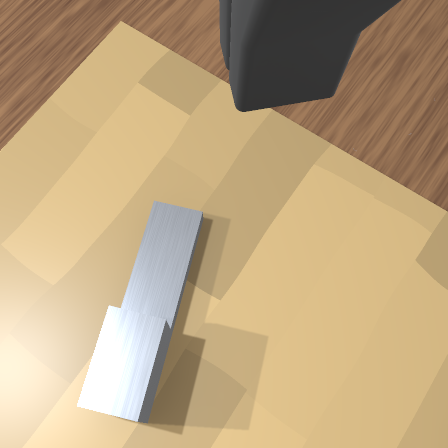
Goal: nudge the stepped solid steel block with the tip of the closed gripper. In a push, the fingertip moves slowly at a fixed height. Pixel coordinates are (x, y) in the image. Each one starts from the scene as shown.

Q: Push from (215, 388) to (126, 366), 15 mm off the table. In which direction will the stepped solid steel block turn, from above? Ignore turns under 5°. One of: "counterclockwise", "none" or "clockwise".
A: clockwise

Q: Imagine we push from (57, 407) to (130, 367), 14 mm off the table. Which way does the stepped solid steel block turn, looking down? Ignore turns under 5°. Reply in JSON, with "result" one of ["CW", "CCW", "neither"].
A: {"result": "CCW"}

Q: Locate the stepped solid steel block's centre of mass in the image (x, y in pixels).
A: (140, 332)

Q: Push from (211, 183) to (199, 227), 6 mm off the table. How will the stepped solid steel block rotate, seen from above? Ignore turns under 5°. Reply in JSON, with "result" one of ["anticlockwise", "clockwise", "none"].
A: {"result": "none"}

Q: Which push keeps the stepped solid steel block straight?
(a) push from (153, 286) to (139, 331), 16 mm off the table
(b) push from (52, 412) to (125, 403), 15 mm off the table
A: (a)
